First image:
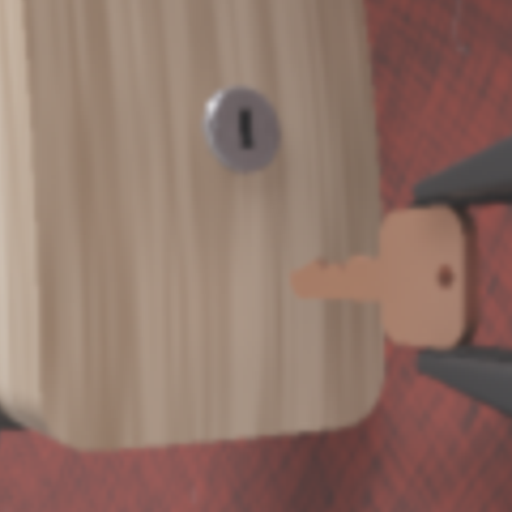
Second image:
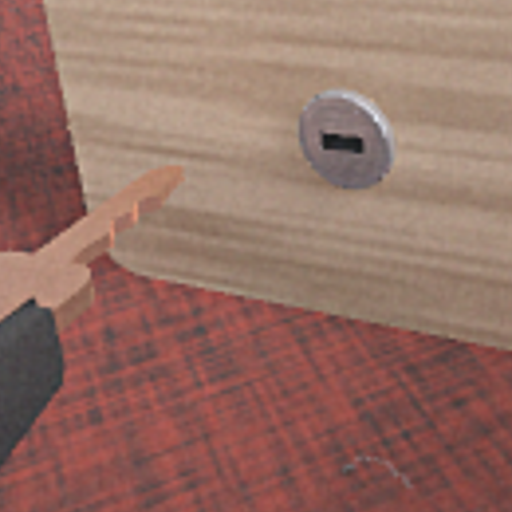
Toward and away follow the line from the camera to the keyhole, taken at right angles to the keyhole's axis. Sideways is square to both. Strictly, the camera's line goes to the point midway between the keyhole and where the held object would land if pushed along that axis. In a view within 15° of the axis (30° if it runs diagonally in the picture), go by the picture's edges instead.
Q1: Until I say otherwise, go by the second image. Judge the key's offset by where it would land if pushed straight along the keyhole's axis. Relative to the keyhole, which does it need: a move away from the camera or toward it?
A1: toward
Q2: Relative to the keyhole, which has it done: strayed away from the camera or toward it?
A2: away
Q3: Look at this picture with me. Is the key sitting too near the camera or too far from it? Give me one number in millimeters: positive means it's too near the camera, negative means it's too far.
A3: -26.7 mm
